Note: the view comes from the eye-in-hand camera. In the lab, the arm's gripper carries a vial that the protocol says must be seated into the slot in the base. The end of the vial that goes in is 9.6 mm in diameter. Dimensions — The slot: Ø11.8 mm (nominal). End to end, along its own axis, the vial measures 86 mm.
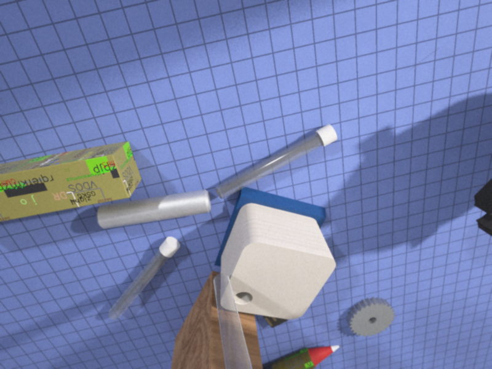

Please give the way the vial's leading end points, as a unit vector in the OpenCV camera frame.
[-0.19, -0.18, 0.97]
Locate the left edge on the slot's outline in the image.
(234, 298)
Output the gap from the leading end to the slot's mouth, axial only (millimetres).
4.6 mm
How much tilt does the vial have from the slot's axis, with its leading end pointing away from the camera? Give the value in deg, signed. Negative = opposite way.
19
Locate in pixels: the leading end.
(221, 279)
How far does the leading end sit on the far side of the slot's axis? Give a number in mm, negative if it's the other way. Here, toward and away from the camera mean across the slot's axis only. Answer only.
-24.1
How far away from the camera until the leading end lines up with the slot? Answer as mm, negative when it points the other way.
24.1
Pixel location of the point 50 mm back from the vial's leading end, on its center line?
(233, 340)
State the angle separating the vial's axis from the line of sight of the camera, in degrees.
30 degrees
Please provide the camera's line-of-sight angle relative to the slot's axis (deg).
53 degrees
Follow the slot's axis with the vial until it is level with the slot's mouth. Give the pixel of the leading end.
(221, 273)
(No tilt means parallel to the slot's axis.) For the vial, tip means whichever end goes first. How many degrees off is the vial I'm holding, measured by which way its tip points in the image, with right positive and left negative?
-7°
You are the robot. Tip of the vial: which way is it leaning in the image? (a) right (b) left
b
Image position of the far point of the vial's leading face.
(221, 286)
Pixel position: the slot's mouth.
(243, 298)
